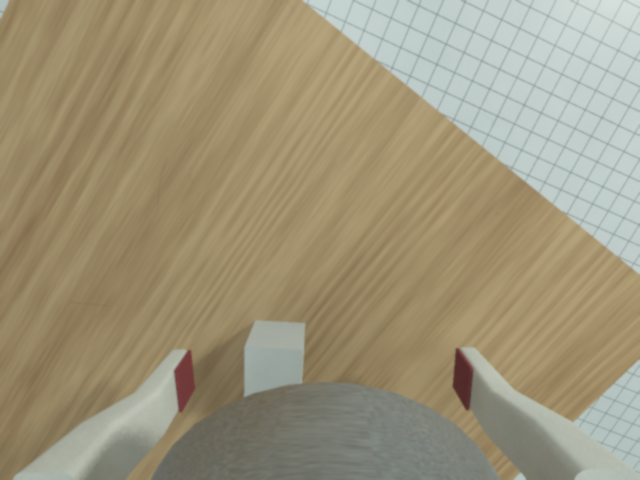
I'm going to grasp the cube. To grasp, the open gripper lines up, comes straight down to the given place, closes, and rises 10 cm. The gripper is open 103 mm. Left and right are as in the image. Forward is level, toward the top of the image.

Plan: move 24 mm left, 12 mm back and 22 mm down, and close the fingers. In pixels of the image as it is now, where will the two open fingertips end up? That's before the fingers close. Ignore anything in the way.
(162, 363) and (383, 361)

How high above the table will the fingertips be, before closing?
11 mm

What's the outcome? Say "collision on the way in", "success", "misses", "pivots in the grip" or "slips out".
success
